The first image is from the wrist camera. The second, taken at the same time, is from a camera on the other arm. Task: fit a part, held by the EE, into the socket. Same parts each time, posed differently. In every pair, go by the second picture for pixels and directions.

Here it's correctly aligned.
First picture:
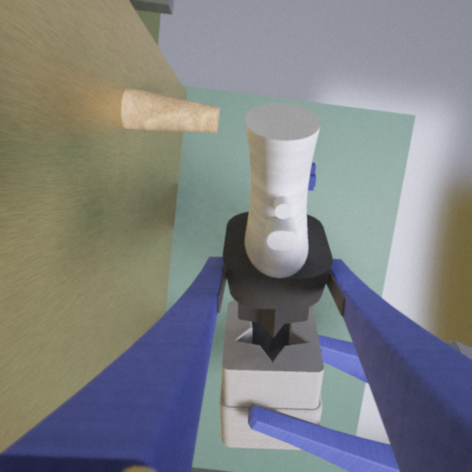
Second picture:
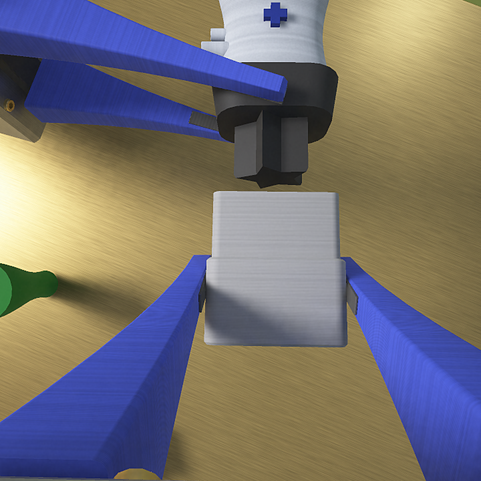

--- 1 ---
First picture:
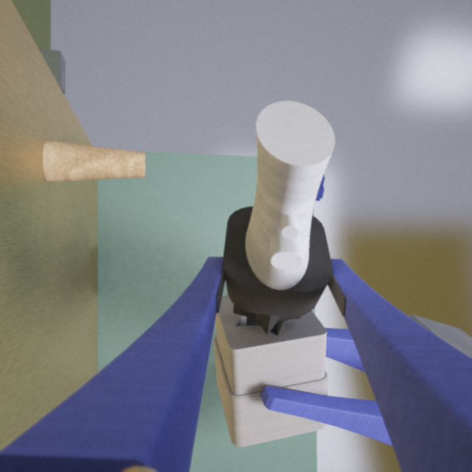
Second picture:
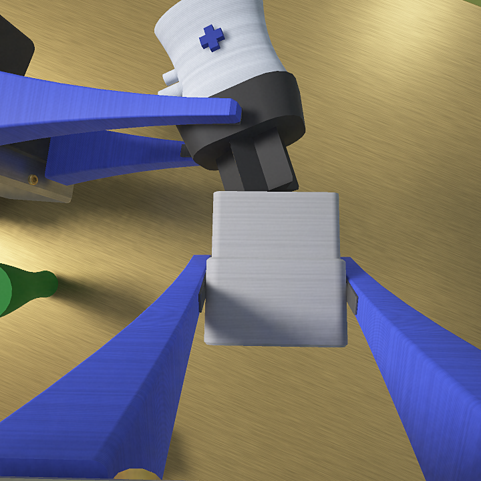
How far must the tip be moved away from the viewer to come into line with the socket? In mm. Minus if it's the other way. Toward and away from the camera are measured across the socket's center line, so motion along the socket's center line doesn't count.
-0.2
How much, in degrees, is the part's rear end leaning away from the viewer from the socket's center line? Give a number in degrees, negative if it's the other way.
-3
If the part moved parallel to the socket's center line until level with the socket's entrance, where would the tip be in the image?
(266, 206)
